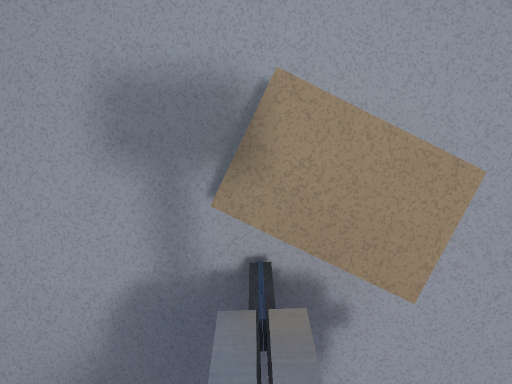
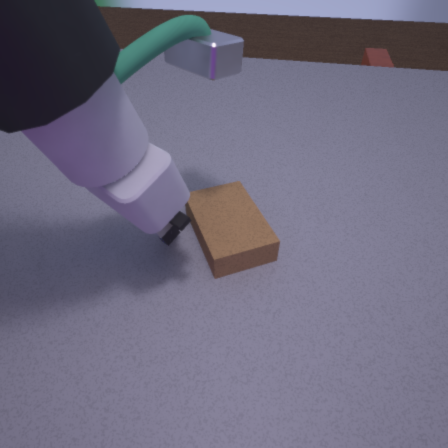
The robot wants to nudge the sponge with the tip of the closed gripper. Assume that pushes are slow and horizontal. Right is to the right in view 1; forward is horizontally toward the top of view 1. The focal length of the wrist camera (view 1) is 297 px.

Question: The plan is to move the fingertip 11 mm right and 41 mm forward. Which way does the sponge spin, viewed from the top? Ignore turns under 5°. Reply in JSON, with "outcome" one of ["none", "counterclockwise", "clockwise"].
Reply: {"outcome": "clockwise"}
